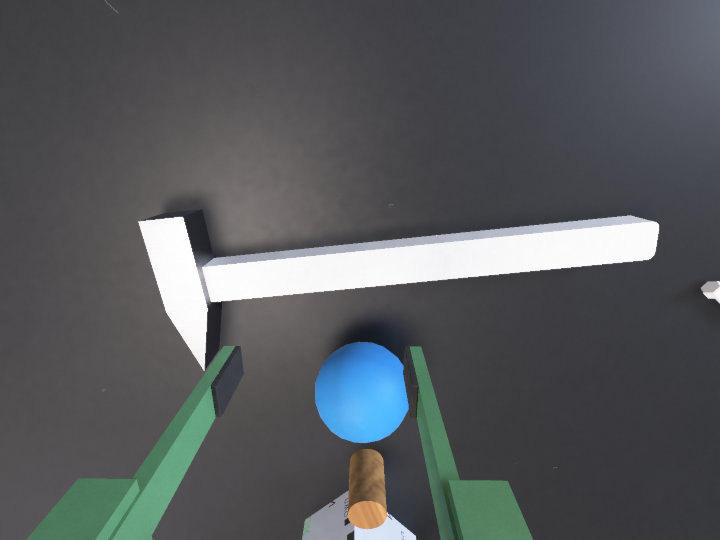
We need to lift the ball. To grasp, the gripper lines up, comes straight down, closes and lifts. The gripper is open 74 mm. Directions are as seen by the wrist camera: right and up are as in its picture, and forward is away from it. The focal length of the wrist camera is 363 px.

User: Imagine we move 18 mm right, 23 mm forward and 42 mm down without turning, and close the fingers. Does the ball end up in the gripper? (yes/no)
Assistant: no
